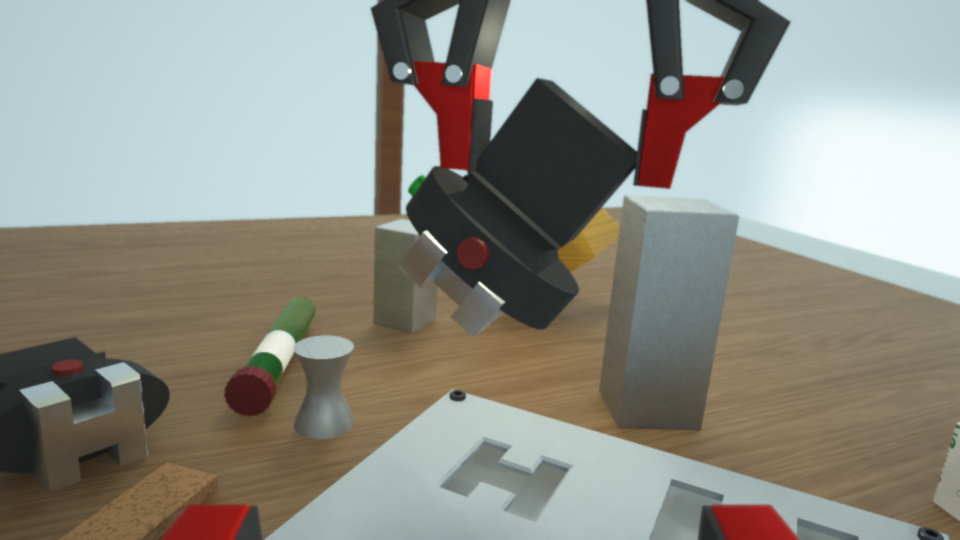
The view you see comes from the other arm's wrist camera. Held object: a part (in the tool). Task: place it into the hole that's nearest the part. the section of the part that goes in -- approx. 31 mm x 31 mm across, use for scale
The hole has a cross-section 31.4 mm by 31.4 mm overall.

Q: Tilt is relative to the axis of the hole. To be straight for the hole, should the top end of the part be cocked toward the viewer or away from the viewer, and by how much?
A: Away from the viewer, 11°
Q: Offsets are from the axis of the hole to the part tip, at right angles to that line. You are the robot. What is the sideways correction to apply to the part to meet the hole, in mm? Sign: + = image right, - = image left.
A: +20.1 mm
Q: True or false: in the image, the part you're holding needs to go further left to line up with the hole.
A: False
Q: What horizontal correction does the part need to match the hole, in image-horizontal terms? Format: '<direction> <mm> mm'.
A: right 20.1 mm
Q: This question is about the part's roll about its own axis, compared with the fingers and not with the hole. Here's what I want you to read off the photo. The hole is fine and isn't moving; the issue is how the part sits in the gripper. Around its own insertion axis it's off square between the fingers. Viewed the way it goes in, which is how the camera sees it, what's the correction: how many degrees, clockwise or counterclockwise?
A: 8 degrees counterclockwise
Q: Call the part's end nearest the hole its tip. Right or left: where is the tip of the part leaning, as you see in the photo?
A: left
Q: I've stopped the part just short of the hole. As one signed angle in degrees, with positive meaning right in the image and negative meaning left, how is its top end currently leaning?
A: 32°
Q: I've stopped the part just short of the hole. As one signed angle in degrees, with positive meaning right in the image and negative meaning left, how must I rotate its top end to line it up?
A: -32°
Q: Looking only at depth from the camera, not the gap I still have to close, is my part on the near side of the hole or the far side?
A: It's on the far side.
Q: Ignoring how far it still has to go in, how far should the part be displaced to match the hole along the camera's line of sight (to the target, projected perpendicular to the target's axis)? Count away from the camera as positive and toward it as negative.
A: -15.2 mm
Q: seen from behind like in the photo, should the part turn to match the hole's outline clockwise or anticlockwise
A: clockwise
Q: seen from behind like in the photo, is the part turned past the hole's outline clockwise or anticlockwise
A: anticlockwise
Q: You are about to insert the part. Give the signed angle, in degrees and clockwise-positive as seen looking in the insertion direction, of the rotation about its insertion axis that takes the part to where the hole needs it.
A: +4°
